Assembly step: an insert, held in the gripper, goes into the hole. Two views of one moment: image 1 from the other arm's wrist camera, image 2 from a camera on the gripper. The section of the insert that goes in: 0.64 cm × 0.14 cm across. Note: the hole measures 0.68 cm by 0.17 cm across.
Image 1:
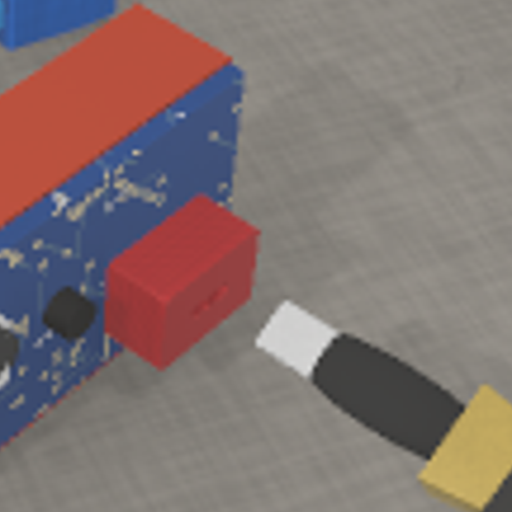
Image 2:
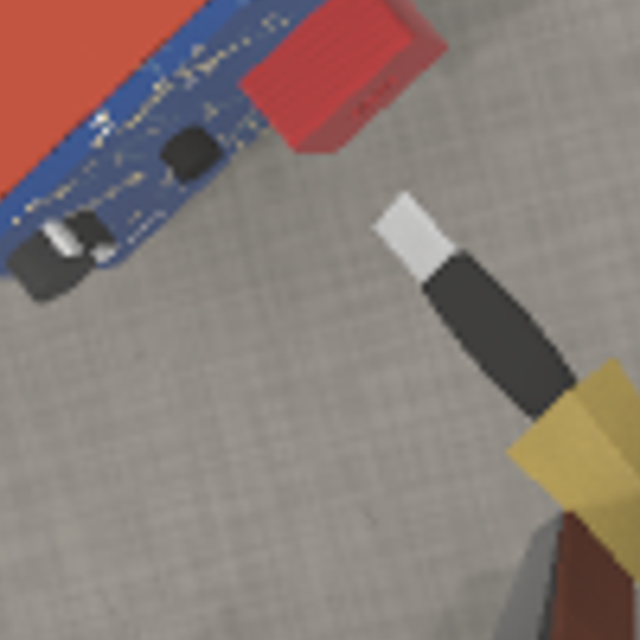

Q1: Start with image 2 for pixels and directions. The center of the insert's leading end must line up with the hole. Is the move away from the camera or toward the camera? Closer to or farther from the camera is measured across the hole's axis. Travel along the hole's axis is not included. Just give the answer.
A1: Away
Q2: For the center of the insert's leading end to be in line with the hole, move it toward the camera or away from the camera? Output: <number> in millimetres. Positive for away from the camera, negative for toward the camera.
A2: 6.7
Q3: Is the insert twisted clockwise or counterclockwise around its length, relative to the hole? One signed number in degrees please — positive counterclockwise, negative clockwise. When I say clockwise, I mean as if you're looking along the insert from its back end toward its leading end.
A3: 30
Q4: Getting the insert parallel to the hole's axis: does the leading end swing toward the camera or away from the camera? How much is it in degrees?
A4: 0 degrees
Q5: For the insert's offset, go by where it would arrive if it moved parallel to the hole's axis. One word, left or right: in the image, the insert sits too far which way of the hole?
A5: left
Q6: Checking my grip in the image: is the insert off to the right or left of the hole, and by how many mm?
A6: Left, 6.0 mm
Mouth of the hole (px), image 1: x=210, y=300
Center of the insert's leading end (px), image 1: x=270, y=322
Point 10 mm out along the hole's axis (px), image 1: x=274, y=342
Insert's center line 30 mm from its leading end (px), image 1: x=484, y=457
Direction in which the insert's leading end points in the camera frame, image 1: [-0.74, -0.49, 0.46]
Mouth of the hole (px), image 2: x=373, y=97
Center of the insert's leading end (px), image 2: x=390, y=209
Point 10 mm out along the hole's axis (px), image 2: x=433, y=169
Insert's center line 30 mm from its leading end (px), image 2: x=584, y=434
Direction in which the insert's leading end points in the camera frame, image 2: [-0.66, -0.75, 0.06]
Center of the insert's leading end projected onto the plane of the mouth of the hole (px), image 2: x=316, y=121
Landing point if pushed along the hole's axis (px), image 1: x=192, y=271
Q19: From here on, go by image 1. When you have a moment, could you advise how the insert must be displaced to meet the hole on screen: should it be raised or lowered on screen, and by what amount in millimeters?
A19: Lowered, 1.7 mm
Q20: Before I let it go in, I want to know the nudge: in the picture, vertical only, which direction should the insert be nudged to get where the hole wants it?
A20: Down
